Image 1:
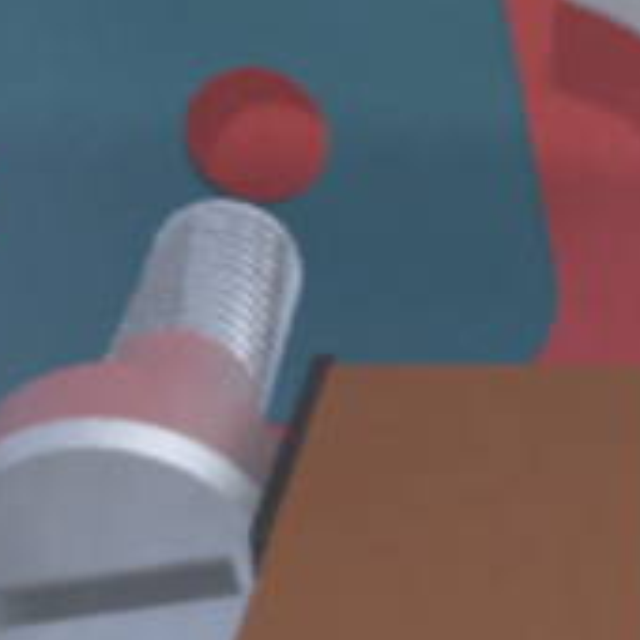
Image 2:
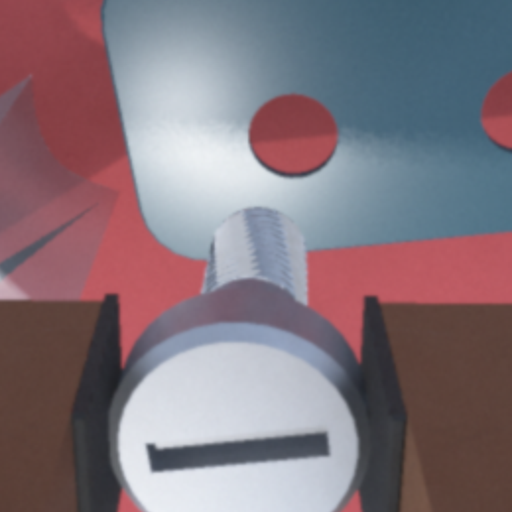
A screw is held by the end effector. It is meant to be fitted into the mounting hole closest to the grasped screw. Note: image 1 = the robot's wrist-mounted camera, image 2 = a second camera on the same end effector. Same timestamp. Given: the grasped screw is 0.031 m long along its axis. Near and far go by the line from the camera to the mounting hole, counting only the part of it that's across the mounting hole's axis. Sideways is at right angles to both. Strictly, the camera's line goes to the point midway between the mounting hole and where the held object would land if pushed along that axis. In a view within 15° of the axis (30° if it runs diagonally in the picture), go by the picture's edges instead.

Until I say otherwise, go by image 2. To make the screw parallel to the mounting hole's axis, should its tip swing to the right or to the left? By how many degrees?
0°
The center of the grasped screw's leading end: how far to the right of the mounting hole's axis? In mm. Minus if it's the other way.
-2.1
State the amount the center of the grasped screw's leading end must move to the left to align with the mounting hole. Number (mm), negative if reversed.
-2.1
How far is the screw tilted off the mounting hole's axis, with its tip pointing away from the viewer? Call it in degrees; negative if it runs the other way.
7
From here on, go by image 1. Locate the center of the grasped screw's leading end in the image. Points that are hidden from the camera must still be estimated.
(228, 265)
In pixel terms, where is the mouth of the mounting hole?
(254, 137)
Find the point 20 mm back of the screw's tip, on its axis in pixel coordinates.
(161, 453)
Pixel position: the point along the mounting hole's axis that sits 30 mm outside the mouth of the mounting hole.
(173, 291)
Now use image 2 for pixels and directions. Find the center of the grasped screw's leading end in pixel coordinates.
(258, 250)
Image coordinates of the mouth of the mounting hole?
(292, 137)
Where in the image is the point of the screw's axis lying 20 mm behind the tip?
(247, 360)
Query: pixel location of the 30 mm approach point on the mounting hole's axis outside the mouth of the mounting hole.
(281, 282)
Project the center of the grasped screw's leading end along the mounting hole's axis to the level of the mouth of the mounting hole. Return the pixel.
(272, 134)
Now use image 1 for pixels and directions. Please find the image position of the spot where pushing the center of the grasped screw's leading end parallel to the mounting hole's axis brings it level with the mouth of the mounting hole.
(287, 140)
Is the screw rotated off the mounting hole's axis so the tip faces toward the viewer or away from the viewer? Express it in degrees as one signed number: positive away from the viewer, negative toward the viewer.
-6
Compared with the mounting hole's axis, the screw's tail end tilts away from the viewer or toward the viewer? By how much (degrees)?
away, 6°
